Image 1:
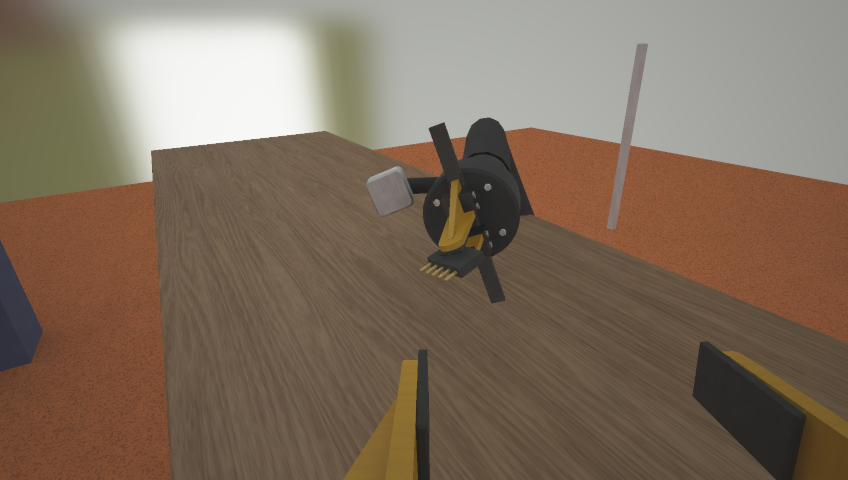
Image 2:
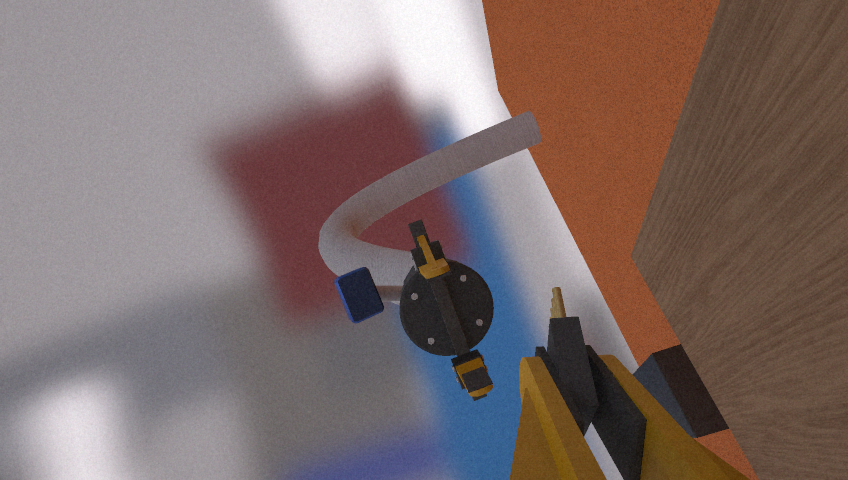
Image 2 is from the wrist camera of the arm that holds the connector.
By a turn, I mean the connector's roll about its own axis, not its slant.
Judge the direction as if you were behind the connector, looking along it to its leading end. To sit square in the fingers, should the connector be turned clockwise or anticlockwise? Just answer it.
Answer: Clockwise

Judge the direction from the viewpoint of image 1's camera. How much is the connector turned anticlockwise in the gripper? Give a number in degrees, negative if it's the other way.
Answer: -9

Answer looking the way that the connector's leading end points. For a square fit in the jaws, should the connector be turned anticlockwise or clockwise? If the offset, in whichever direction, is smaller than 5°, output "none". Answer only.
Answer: Clockwise

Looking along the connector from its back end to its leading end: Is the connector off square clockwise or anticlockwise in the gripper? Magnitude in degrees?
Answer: Anticlockwise, 9°

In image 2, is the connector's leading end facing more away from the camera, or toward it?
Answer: Away
